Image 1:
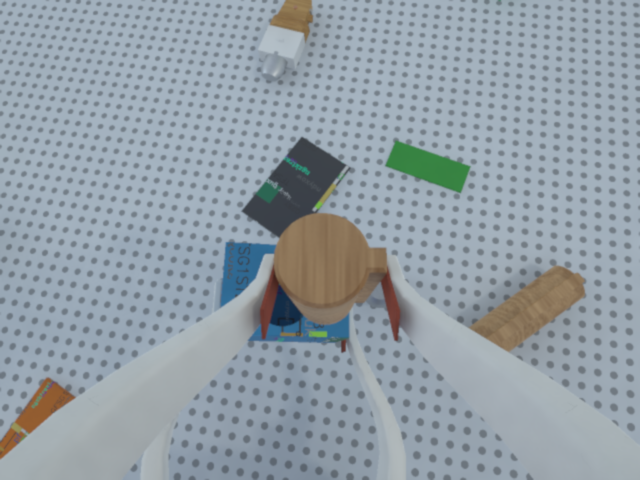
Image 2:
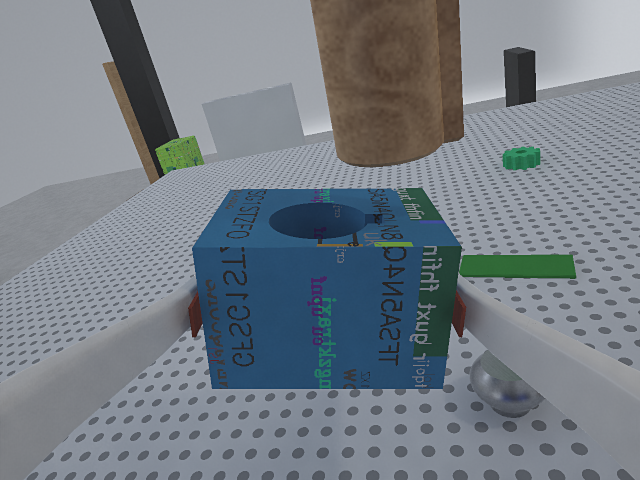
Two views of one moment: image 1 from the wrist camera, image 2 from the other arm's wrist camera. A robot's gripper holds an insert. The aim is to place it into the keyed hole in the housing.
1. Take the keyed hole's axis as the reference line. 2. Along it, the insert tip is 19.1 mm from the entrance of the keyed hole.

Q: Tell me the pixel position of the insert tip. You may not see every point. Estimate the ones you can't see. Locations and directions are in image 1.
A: [325, 295]
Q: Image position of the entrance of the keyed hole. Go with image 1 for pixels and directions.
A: [282, 298]
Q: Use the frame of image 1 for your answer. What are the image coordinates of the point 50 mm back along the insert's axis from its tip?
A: [323, 278]
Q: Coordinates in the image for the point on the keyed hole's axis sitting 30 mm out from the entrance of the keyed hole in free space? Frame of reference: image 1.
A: [287, 288]
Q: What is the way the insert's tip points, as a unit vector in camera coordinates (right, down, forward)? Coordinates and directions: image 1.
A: [0.02, 0.24, 0.97]
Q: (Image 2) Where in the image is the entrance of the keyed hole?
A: [318, 219]
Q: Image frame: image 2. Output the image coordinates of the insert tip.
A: [389, 150]
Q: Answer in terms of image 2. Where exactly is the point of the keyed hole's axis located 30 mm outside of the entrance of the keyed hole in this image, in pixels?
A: [317, 106]
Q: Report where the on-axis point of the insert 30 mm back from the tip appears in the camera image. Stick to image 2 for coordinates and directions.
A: [374, 22]
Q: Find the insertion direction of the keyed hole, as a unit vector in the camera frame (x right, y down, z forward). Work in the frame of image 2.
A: [0.01, 0.91, 0.41]
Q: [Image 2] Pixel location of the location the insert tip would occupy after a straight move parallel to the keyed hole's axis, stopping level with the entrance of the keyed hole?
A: [385, 219]
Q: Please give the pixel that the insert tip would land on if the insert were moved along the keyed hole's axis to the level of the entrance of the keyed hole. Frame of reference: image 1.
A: [319, 301]
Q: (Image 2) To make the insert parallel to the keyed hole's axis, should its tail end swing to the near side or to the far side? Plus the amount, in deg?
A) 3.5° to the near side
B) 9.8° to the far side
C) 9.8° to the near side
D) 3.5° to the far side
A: D
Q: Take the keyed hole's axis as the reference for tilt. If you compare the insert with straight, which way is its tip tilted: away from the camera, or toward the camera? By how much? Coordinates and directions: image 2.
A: Away from the camera, 3.5 degrees
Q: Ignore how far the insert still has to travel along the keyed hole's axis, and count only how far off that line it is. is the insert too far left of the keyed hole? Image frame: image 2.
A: no
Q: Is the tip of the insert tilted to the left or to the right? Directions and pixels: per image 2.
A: The tip is tilted to the right.
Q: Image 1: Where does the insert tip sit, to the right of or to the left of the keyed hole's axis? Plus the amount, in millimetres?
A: right, 18.6 mm
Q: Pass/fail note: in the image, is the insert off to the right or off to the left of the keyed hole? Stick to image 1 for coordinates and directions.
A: Off to the right
